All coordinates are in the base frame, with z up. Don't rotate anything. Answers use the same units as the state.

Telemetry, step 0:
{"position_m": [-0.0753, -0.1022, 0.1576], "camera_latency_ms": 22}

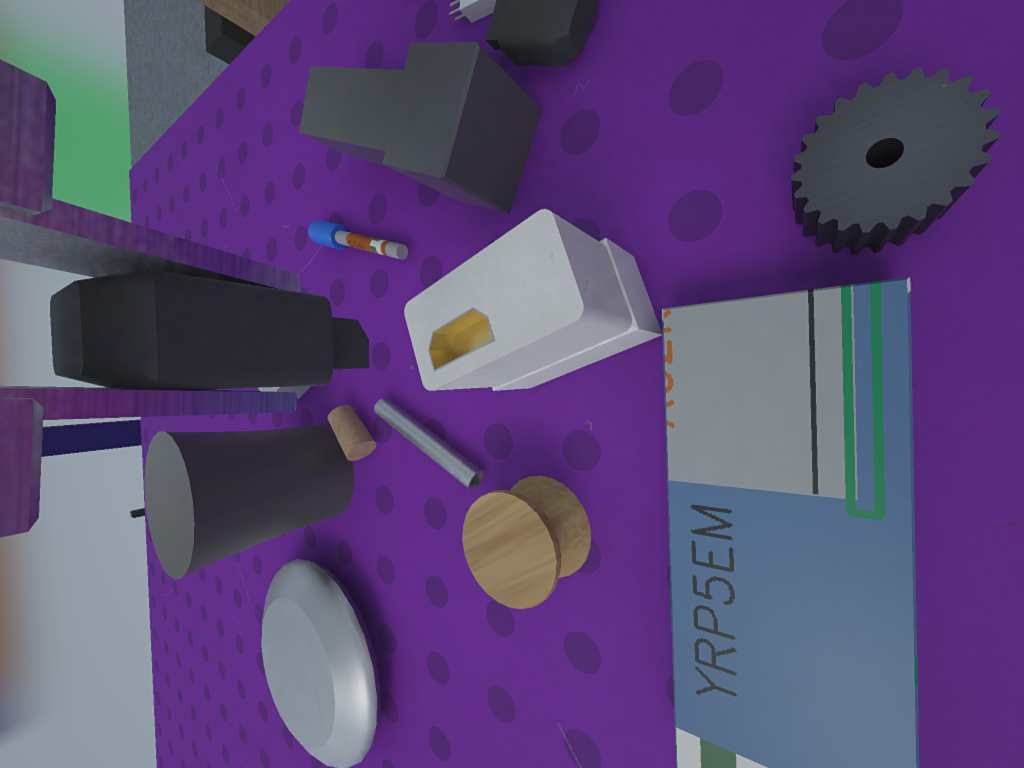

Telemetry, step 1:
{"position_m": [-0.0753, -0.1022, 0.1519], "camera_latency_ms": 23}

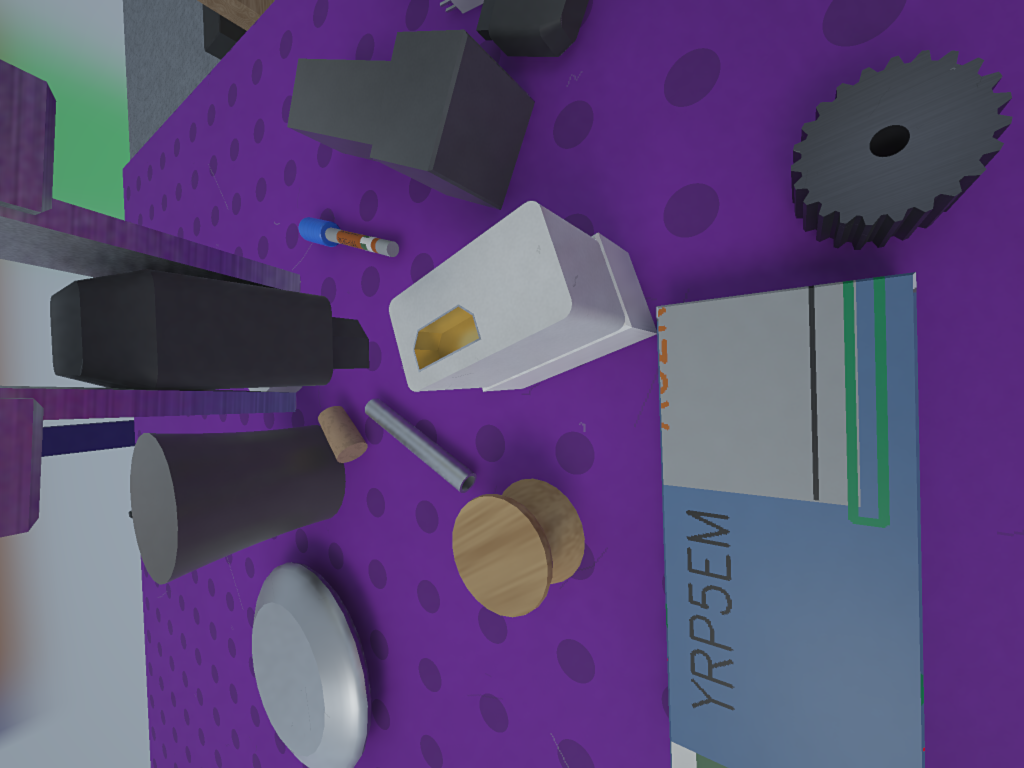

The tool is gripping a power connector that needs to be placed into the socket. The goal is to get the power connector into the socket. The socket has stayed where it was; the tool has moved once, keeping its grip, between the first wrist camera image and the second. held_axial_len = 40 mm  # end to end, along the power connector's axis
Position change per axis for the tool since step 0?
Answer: [0.0000, 0.0000, -0.0057]
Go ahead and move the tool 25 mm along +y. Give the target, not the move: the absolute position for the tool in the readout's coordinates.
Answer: [-0.0753, -0.0772, 0.1519]
